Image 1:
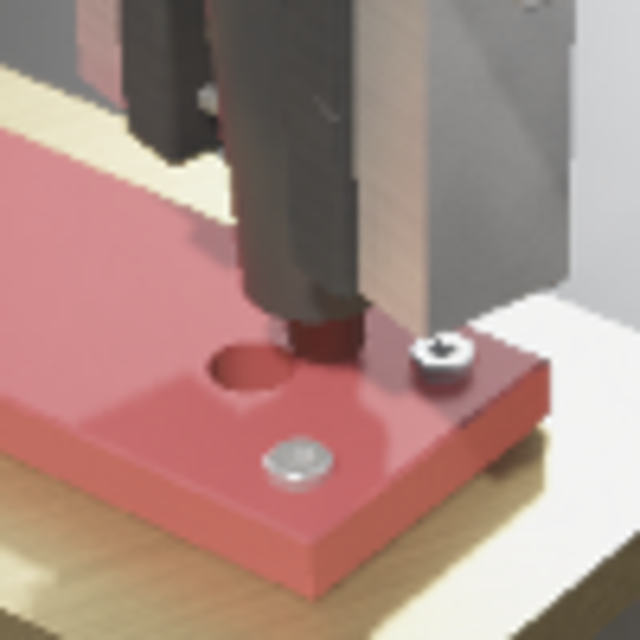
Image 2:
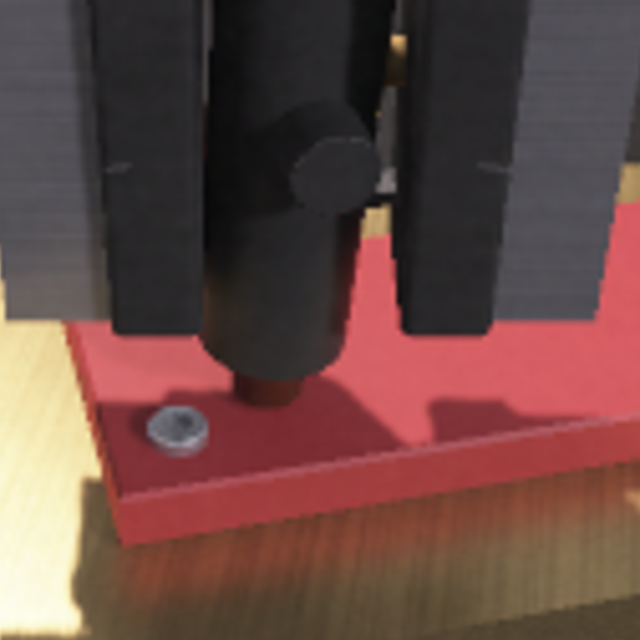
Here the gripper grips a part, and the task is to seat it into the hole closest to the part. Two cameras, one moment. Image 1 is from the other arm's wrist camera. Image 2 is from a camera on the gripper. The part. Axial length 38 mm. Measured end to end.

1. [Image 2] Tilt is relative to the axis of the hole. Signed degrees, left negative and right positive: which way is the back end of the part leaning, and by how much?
+2°
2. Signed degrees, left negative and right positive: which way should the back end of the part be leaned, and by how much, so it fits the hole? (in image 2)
-2°
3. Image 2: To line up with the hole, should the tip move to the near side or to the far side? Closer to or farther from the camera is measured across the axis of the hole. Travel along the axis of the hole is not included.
Far side
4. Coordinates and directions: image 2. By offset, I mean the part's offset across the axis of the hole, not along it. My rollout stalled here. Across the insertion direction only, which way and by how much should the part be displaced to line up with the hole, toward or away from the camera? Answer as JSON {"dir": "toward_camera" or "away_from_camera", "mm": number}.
{"dir": "away_from_camera", "mm": 5}
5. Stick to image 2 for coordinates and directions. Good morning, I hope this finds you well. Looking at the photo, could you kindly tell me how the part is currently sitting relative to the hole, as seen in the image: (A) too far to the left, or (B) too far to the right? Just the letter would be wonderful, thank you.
A
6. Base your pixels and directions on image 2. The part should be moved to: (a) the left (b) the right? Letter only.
b
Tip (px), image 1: [327, 343]
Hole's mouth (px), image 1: [251, 366]
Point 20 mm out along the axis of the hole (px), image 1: [234, 120]
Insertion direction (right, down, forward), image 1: [-0.01, 0.78, 0.63]
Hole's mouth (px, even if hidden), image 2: [287, 347]
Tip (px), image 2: [266, 386]
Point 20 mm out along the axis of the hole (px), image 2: [298, 136]
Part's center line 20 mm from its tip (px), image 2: [287, 169]
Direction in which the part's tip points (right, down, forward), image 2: [-0.07, 0.78, 0.62]
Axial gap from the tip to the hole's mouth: 1 mm
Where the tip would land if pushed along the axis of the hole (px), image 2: [266, 391]
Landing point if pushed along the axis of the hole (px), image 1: [327, 350]
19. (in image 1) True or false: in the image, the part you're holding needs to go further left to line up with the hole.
True
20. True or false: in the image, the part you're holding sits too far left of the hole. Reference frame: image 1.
False
